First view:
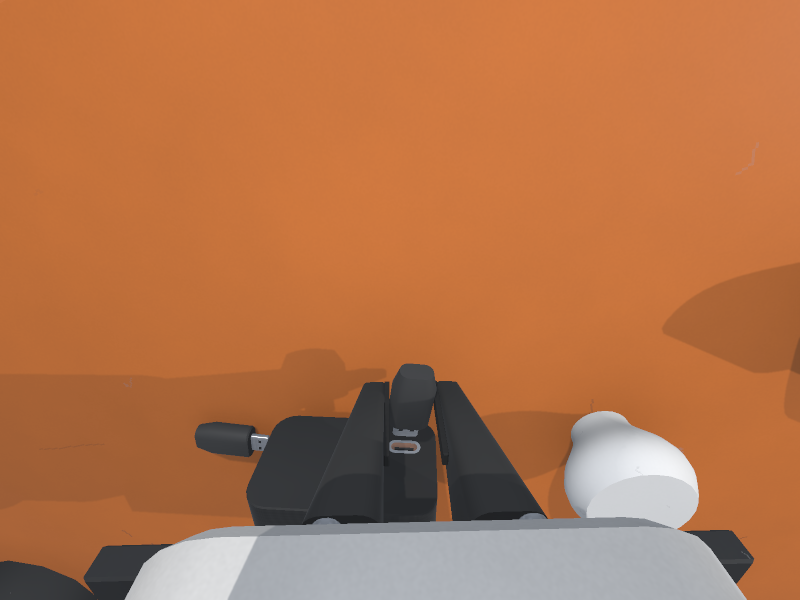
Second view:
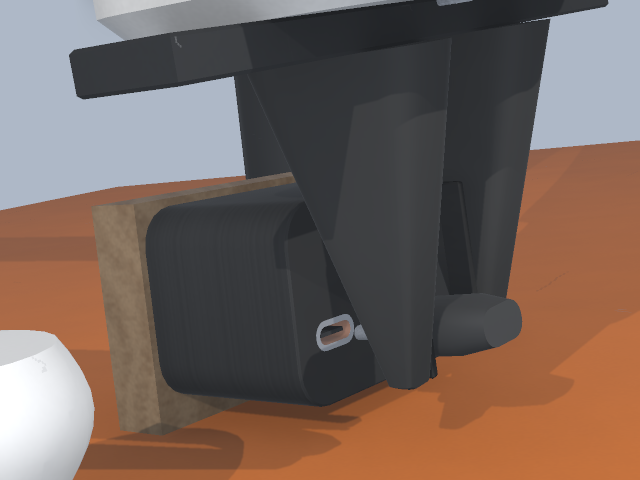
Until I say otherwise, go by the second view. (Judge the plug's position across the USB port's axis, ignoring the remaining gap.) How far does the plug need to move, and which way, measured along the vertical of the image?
1 mm toward the bottom
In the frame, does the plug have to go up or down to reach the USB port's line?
It has to go down in the frame.
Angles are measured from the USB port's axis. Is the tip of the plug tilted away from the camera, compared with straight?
Yes
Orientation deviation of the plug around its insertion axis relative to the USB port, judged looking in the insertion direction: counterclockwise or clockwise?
counterclockwise
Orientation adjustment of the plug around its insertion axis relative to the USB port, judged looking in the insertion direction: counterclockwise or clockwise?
clockwise
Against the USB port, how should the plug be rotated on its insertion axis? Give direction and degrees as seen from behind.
Clockwise 5°
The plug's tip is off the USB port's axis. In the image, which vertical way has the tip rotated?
Down
